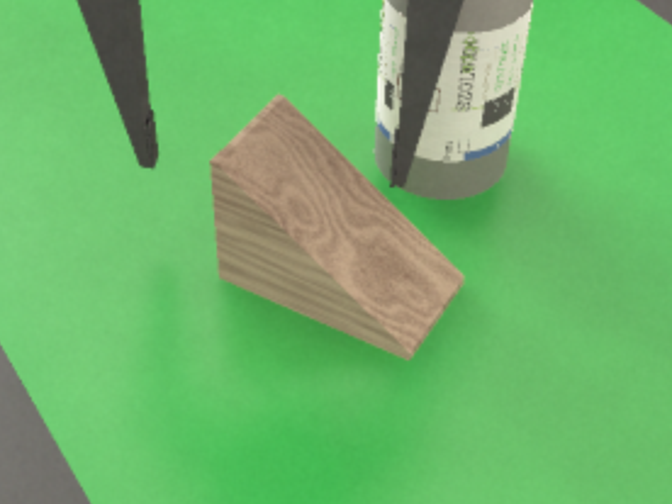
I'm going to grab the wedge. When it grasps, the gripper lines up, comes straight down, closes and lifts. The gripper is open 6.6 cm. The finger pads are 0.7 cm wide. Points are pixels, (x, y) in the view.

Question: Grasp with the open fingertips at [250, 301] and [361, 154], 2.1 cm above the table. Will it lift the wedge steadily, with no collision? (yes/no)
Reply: yes
